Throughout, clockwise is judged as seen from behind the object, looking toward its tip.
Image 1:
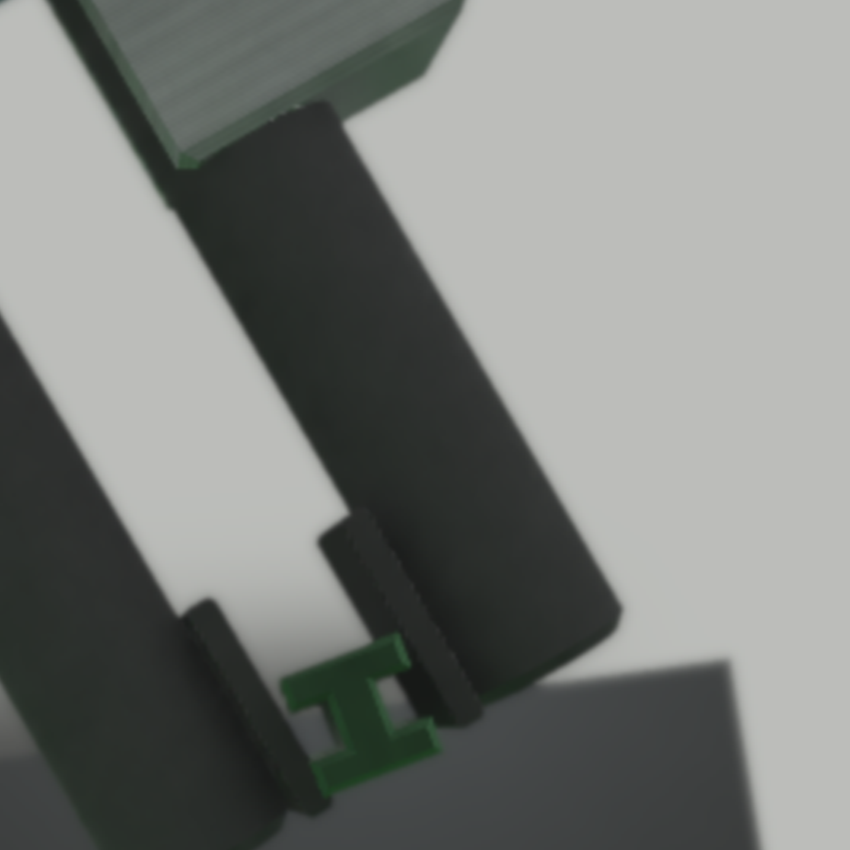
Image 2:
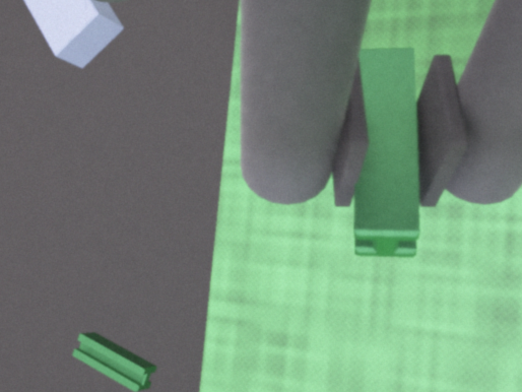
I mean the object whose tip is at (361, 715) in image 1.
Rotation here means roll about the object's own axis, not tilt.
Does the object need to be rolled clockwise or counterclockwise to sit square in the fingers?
Clockwise
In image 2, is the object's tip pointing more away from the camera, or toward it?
Away
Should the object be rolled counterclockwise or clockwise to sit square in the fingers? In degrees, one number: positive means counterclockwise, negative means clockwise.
-9.5
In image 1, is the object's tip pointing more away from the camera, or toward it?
Toward
